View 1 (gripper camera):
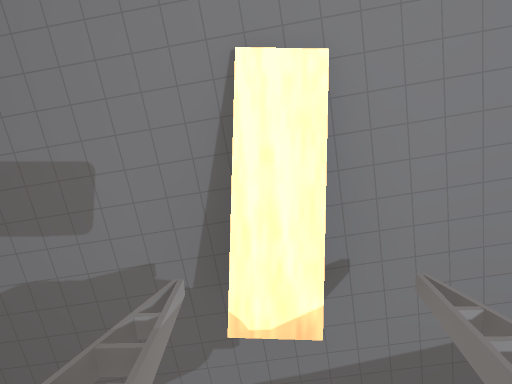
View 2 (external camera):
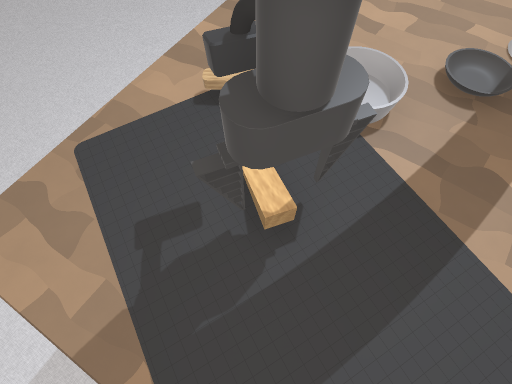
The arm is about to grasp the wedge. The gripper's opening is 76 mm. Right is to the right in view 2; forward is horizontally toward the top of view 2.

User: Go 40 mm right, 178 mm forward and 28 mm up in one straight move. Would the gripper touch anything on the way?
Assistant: No
